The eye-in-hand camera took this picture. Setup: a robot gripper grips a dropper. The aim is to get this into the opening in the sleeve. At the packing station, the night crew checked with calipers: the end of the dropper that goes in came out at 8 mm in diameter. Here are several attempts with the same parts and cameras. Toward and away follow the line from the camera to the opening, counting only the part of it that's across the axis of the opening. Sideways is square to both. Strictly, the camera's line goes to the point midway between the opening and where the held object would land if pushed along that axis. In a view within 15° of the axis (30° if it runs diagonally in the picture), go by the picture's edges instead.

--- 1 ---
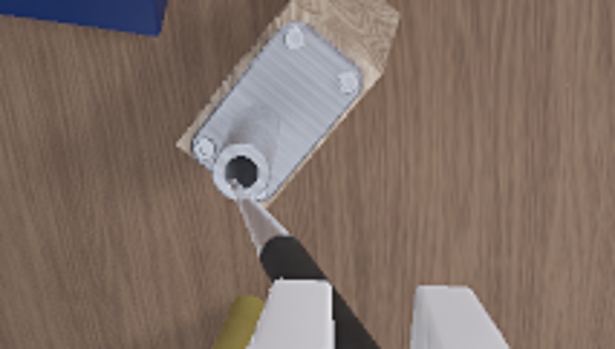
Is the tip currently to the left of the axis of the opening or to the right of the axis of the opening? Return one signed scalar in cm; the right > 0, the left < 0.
-0.14
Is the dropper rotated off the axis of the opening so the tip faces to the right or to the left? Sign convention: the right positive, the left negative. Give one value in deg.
-16
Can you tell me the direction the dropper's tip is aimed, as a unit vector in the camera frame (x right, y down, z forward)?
[-0.28, -0.40, 0.87]

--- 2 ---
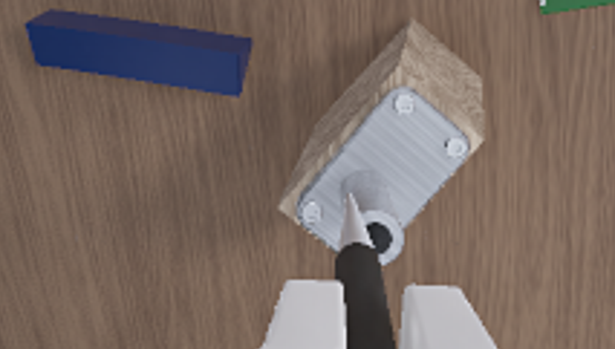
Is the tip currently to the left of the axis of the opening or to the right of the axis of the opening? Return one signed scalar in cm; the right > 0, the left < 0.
-0.66
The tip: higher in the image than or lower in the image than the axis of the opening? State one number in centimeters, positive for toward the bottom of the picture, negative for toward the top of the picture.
-1.15
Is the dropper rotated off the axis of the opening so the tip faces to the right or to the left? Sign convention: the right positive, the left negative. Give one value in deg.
0
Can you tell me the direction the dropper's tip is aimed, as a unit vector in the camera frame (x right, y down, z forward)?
[0.00, -0.37, 0.93]

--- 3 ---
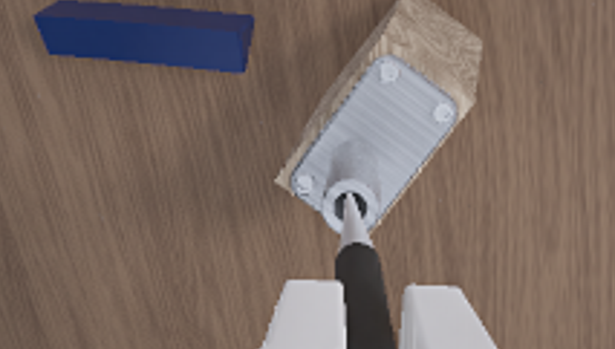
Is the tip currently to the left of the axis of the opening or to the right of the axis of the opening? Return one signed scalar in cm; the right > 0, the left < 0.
-0.01
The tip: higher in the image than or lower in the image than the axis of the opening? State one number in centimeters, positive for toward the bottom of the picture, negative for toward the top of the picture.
-0.50
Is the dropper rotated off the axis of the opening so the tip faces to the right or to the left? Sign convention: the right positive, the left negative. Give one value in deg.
-3
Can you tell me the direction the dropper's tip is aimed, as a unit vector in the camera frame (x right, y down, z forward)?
[0.00, -0.37, 0.93]

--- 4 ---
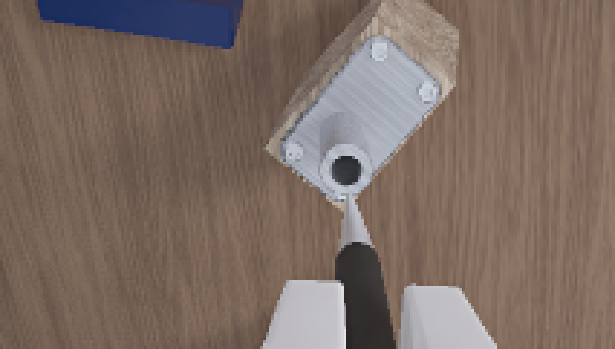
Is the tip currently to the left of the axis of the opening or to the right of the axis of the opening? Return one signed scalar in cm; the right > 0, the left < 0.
0.00
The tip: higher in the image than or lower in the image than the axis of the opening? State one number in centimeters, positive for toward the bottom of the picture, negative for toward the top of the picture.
0.00
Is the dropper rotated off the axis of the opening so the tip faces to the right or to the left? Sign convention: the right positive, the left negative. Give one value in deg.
0
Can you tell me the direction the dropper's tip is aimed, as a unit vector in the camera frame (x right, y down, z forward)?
[0.00, -0.37, 0.93]

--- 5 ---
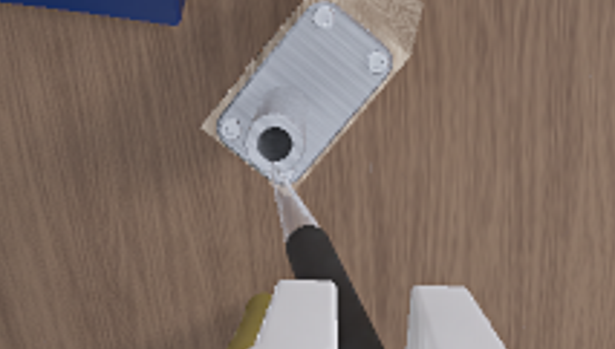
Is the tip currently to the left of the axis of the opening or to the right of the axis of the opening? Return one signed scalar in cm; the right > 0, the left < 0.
-0.05
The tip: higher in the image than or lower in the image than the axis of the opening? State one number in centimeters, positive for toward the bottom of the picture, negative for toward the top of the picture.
0.44
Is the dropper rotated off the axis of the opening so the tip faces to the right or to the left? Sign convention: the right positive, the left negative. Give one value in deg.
-11
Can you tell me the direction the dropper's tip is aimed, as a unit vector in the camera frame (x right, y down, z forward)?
[-0.19, -0.44, 0.88]

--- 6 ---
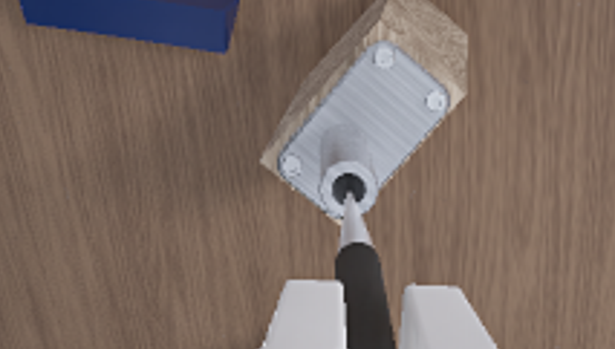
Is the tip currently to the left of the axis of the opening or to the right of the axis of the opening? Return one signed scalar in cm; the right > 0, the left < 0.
0.00
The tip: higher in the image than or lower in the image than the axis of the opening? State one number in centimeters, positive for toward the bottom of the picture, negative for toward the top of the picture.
-0.01
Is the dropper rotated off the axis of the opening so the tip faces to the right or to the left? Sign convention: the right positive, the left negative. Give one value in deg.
0
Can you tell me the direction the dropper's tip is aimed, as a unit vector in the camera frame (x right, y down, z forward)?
[0.00, -0.37, 0.93]

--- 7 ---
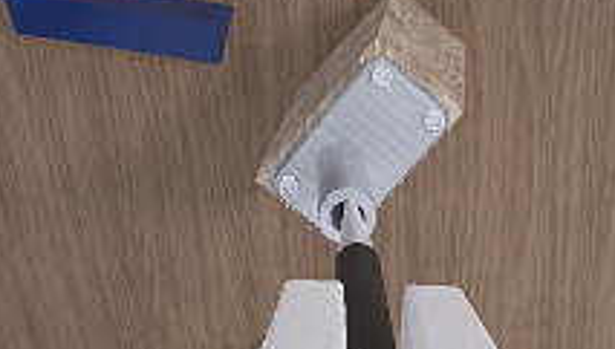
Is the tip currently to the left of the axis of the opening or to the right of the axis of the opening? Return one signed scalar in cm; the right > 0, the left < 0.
0.12
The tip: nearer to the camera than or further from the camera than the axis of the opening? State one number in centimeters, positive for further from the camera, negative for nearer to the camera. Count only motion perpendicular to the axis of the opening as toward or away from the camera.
-0.56
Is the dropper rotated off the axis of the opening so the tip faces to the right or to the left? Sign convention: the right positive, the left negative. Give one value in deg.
1
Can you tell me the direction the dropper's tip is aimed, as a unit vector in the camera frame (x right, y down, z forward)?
[0.00, -0.37, 0.93]

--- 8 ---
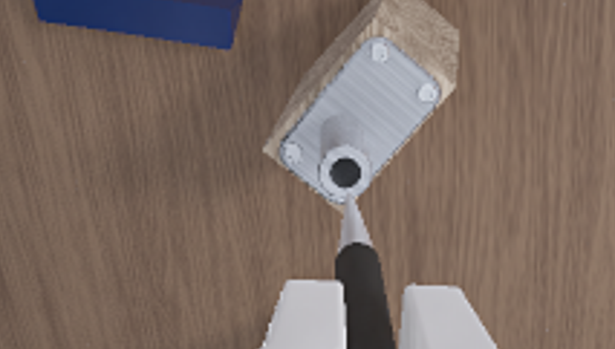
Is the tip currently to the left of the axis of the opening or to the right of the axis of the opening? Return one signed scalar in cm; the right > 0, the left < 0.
0.03
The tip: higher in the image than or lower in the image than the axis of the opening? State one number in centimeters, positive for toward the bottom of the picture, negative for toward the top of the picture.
-0.01
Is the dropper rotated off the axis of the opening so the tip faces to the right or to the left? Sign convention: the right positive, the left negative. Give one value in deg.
0
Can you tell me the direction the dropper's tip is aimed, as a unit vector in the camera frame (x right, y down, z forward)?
[0.00, -0.37, 0.93]
